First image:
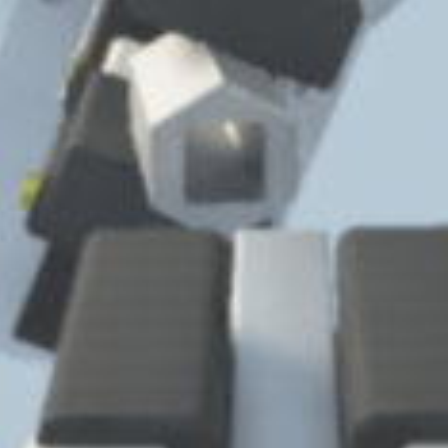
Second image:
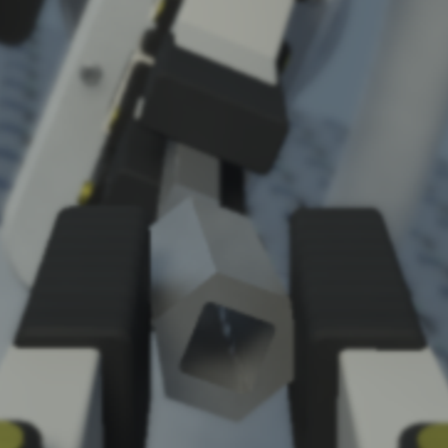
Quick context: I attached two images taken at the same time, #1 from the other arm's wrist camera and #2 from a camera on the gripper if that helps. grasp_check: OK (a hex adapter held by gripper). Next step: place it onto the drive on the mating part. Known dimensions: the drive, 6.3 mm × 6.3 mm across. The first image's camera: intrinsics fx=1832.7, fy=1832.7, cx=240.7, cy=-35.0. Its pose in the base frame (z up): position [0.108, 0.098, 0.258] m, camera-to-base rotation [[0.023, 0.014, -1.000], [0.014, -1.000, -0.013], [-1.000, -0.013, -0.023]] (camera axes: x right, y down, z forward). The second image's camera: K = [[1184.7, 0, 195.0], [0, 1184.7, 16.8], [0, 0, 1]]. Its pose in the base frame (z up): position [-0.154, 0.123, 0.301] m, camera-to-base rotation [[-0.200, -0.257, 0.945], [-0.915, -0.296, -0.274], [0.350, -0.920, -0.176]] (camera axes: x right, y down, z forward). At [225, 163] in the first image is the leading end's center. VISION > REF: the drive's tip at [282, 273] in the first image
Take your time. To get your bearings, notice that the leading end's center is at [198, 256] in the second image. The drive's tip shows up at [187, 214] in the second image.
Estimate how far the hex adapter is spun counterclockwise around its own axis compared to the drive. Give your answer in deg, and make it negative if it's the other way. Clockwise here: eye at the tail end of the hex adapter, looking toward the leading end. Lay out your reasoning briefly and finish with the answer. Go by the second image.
Across its leading end, its midline runs from [142, 236] to [253, 277]
Matched to the drive, that would run from [142, 236] to [253, 277]
So it's rolled about 0°
=> 0
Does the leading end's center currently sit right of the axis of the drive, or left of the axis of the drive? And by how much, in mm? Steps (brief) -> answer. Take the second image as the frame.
Leading end at [198, 256], drive at [187, 214]
Gap along the axis ≈ 22.5 mm
Pushed straight on, it lands at [201, 182]
Its miss has a component of 11.9 px right
Scale that way ≈ 7.92 px/mm
Offset = 11.9 / 7.92 = 1.5 mm
=> 1.5 mm right
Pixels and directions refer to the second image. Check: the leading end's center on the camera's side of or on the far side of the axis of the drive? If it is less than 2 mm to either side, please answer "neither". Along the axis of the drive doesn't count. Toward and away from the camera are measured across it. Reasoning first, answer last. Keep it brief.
The second image: leading end at [198, 256], drive at [187, 214]
The first image: leading end at [225, 163], drive at [282, 273]
Let g be the gap along the axis, d the offset away from the second image's camera, and s the offset to the right in the second image
s ≈ 1.5 mm
In the second image it looks 4.4 mm out along the axis: 0.38 g + 0.93 d - 0.01 s = 4.4
In the first image it looks 8.8 mm out along the axis: 0.39 g - 0.31 d - 0.87 s = 8.8
Solving: g = 22.4 mm, d = -4.4 mm
=> Camera's side
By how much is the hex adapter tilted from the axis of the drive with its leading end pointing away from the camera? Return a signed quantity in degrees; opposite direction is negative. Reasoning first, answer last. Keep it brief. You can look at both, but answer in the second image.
Leading end at [198, 256]
20 mm back along its center line: [220, 325]
If it were straight, that would be at [194, 348]
The difference has a component of 23.0 px towards the camera
At about 10.11 px/mm, that's 23.0 / 10.11 = 2.3 mm
Its tail end leans asin(2.3 / 20) = 7° that way, so its leading end points away from the camera
=> 7
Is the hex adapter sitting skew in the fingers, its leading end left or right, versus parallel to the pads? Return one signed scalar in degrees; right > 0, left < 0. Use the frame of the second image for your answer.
-7
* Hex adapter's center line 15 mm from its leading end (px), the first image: [205, 118]
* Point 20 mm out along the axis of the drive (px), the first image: [281, 173]
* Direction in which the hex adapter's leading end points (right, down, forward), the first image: [0.13, 0.17, -0.98]
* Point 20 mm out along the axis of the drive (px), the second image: [183, 282]
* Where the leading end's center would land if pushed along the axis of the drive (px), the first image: [217, 273]
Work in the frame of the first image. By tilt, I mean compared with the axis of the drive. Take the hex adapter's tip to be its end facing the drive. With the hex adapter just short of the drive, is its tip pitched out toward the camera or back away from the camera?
Out toward the camera
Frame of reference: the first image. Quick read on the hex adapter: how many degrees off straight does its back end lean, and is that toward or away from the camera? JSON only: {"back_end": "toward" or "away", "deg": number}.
{"back_end": "away", "deg": 4}
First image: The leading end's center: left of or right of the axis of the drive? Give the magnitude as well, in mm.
4.5 mm left
